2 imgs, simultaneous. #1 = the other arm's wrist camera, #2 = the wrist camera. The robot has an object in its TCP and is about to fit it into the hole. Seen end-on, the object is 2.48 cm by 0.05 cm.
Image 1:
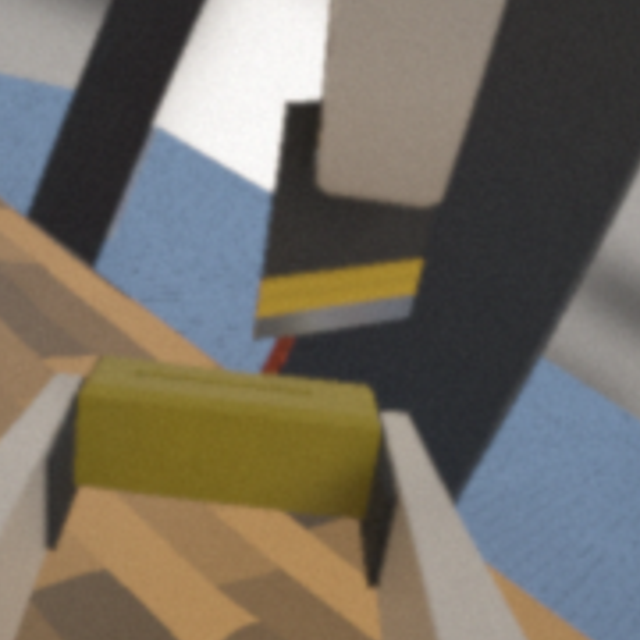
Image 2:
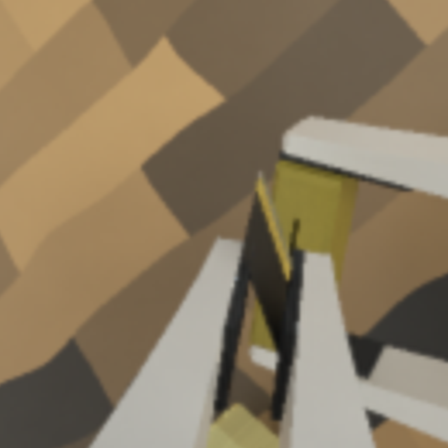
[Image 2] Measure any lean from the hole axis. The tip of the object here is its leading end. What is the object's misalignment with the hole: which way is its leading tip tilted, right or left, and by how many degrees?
Left, 17.7 degrees
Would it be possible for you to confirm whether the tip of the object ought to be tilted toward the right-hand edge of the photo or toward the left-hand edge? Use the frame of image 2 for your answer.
It ought to be tilted toward the right-hand edge.
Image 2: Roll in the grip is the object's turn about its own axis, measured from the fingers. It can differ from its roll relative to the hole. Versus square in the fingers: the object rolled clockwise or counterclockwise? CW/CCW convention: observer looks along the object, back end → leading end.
Counterclockwise
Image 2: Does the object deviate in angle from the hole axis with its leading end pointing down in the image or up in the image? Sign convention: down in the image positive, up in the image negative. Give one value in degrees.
-2.5
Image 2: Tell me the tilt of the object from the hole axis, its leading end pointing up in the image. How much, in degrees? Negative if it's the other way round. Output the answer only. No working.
+2.5
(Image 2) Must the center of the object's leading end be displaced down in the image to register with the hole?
Yes
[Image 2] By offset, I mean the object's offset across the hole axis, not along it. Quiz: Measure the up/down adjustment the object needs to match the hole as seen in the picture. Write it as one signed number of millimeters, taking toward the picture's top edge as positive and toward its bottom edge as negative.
-14 mm
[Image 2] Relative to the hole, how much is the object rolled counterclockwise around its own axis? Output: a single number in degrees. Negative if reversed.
+25.1
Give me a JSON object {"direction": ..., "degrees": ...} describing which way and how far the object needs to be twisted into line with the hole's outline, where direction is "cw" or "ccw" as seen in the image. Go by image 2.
{"direction": "cw", "degrees": 25.1}
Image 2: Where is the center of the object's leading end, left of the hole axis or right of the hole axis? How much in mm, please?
3 mm right
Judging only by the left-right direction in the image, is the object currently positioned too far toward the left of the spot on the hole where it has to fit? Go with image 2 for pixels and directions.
No
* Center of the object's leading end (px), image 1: [333, 327]
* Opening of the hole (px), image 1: [223, 382]
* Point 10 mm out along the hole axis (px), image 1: [231, 317]
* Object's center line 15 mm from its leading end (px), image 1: [350, 237]
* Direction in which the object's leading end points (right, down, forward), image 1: [-0.10, 0.79, 0.61]
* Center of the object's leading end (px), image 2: [280, 230]
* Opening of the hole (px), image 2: [287, 275]
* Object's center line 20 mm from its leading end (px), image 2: [273, 277]
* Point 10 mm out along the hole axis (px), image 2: [268, 295]
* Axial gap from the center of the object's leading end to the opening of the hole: 10 mm
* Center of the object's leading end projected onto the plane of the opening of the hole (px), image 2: [299, 212]
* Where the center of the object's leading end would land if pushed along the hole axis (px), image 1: [322, 395]
